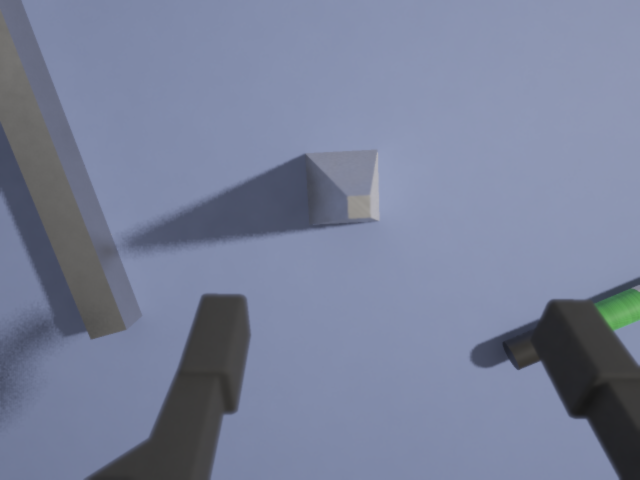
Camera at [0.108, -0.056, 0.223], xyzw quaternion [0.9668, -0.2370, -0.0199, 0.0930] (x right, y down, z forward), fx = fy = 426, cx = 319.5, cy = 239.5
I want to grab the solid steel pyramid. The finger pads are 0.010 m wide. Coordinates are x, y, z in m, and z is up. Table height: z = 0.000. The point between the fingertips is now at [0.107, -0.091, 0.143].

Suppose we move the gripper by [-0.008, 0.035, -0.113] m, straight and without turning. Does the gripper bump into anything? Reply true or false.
true
